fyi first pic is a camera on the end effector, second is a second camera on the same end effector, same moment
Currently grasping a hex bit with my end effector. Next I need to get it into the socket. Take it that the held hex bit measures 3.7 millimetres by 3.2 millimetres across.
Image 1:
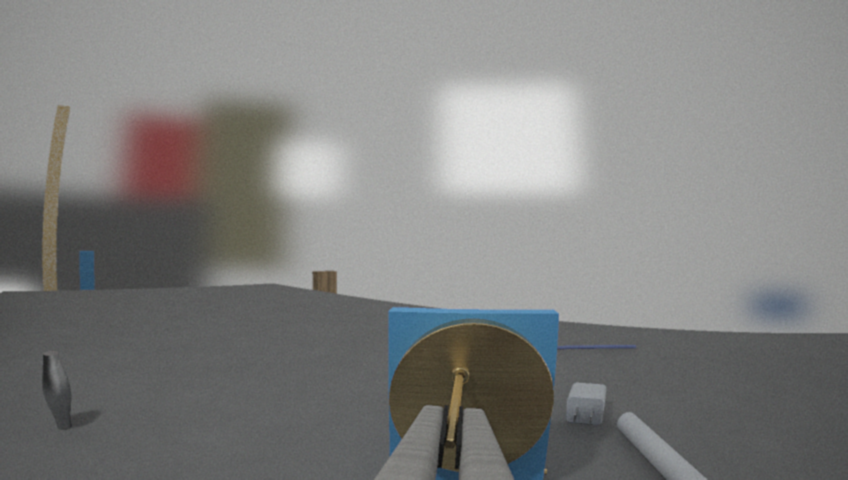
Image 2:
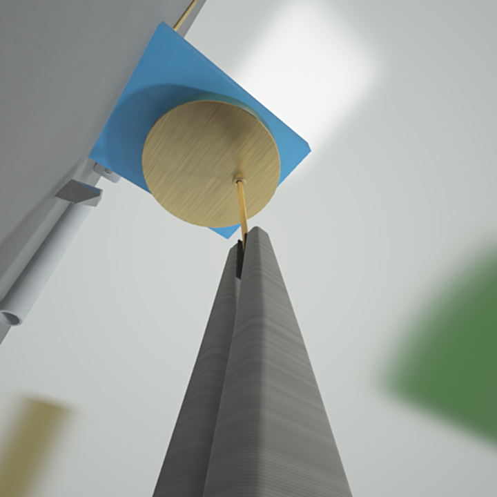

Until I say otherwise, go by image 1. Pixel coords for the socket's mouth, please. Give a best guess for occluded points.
(460, 376)
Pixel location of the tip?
(459, 377)
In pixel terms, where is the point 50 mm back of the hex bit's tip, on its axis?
(453, 416)
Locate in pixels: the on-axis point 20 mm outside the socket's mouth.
(459, 391)
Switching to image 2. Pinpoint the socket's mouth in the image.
(239, 183)
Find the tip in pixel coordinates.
(239, 183)
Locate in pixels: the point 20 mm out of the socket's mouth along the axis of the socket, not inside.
(239, 200)
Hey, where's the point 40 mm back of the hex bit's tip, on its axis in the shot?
(244, 222)
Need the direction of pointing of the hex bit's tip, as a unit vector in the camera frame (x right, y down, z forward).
[-0.08, -0.64, 0.76]
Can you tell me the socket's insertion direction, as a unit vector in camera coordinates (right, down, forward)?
[-0.03, -0.63, 0.77]
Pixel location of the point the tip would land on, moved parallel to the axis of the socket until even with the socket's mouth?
(239, 182)
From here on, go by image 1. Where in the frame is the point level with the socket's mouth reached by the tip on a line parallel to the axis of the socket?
(459, 376)
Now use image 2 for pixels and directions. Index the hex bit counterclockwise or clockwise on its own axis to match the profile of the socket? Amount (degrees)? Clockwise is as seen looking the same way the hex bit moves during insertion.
Can't tell exactly from this view: probably between 24.0 degrees clockwise and 8.0 degrees counterclockwise. I'd look again from closer, or from another side.
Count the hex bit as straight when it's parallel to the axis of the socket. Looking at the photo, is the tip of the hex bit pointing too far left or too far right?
It's pointing too far left.
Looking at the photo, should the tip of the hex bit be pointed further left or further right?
It should be pointed further right.
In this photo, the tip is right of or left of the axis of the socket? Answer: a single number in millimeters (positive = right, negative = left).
0.2
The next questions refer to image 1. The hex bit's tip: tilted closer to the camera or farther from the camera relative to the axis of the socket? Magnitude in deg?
Farther, 2.7 degrees
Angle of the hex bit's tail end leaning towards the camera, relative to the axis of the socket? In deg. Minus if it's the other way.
2.7
